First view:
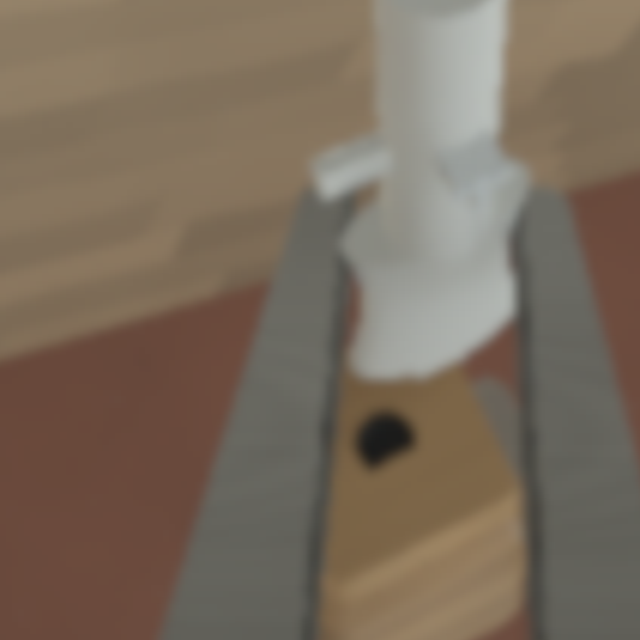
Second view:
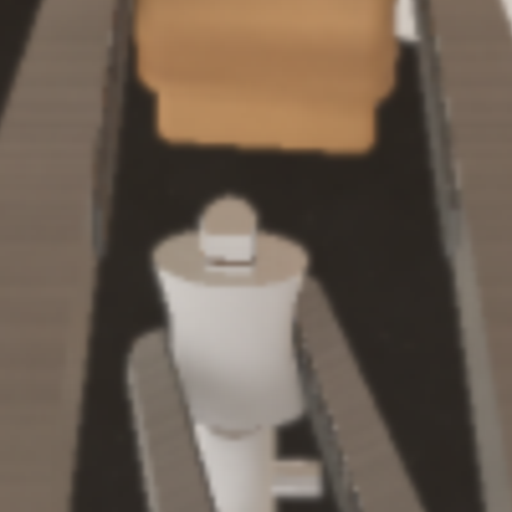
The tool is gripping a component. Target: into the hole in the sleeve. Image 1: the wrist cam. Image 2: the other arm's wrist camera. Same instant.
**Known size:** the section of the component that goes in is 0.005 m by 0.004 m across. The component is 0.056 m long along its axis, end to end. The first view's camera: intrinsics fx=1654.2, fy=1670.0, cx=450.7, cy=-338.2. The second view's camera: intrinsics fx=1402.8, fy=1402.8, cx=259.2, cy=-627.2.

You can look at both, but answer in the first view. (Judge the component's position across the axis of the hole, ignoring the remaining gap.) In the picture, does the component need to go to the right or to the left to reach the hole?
It needs to go to the left.

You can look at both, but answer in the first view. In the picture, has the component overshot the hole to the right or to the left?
It has overshot to the right.

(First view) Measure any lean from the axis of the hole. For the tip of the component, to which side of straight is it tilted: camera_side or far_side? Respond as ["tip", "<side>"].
["tip", "far_side"]

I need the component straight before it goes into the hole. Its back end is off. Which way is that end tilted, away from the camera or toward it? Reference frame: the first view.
Toward the camera.
